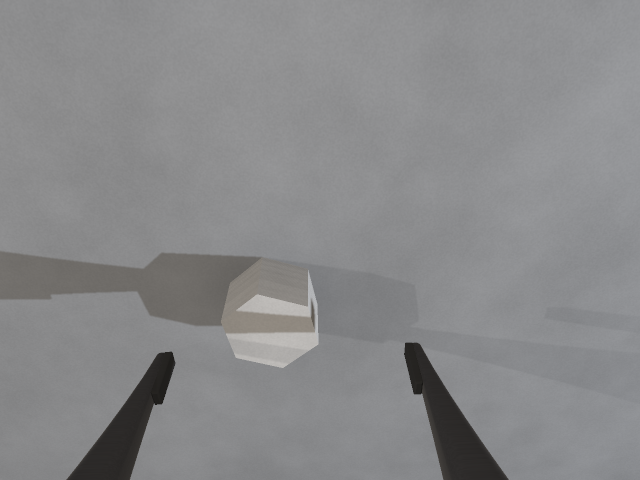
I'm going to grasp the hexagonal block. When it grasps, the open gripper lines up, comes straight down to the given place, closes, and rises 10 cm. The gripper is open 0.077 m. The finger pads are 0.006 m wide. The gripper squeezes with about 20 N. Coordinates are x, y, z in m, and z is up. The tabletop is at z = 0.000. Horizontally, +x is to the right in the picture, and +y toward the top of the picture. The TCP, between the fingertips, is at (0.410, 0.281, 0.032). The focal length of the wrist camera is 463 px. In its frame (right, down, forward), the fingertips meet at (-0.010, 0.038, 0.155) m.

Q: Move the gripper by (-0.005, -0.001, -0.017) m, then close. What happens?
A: It's held firmly, and lifts cleanly.

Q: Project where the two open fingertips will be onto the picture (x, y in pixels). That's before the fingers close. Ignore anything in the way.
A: (172, 324) and (382, 316)

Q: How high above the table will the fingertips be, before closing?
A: 0.015 m

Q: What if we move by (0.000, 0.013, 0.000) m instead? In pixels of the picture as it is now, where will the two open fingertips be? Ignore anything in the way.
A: (167, 328) and (408, 319)

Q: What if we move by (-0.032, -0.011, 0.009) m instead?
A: (73, 403) and (308, 393)
